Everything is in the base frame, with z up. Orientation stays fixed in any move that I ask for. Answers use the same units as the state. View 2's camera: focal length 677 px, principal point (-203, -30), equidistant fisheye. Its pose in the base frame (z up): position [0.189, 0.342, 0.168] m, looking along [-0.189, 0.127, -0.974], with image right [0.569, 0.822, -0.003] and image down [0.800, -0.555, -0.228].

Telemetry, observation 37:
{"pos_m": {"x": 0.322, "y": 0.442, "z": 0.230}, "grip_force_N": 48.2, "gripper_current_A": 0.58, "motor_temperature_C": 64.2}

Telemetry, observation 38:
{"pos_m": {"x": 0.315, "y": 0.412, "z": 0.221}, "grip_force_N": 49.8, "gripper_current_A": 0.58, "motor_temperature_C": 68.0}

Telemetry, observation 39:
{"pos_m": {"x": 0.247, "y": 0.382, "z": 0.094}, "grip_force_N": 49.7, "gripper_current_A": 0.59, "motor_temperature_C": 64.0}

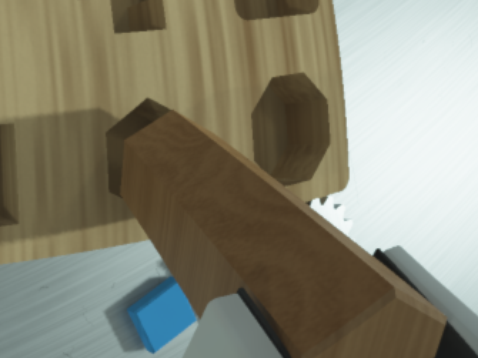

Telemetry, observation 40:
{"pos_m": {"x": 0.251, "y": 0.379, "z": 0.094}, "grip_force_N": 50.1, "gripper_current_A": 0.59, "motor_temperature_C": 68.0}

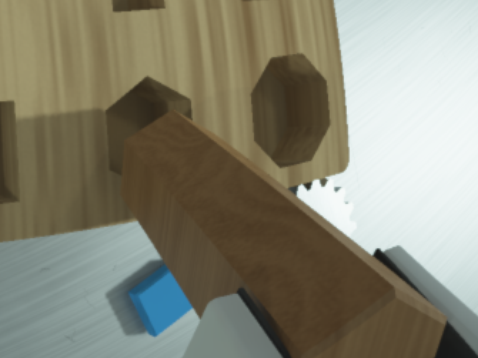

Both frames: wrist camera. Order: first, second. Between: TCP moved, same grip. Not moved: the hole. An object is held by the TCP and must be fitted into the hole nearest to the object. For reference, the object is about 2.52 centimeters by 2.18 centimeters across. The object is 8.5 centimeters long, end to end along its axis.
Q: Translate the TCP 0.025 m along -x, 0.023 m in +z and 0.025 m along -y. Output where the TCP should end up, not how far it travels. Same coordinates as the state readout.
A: {"x": 0.226, "y": 0.354, "z": 0.117}
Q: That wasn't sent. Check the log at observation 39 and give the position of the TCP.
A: {"x": 0.247, "y": 0.382, "z": 0.094}
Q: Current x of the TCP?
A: 0.251
